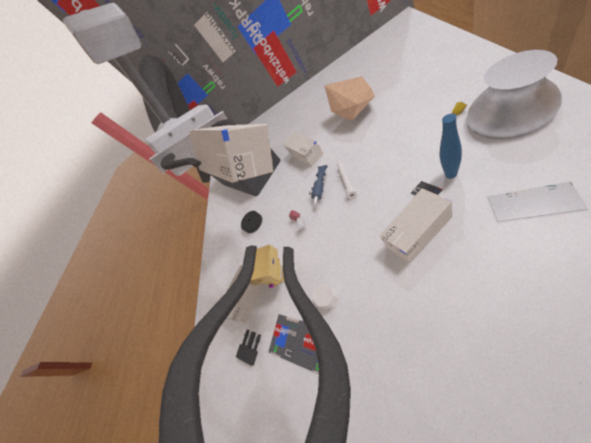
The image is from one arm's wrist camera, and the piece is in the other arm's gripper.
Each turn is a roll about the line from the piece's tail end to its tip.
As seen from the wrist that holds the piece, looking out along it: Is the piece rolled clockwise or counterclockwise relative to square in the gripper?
Counterclockwise

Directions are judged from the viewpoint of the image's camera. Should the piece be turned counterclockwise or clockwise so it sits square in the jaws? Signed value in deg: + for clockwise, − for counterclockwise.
-24

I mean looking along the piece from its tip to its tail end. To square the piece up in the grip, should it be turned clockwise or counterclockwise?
Counterclockwise

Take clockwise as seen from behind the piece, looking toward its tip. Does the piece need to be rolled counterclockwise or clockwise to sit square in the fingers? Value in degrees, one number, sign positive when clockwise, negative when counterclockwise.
24
